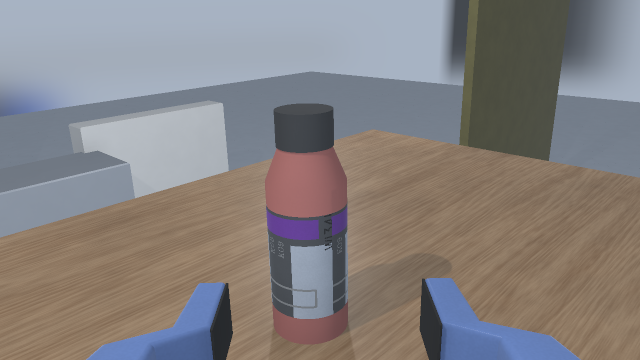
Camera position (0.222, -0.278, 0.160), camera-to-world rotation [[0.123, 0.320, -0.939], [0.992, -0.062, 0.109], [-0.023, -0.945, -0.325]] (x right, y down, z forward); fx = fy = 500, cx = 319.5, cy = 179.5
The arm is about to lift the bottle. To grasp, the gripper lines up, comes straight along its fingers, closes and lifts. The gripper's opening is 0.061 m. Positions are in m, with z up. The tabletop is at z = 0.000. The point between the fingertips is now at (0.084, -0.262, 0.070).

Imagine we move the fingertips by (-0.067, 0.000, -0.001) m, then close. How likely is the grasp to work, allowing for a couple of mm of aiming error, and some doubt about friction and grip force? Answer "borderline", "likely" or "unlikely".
unlikely

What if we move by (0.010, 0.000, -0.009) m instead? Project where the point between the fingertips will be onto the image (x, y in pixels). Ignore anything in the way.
(330, 351)

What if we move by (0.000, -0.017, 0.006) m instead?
(270, 296)

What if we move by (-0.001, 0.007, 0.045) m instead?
(346, 172)
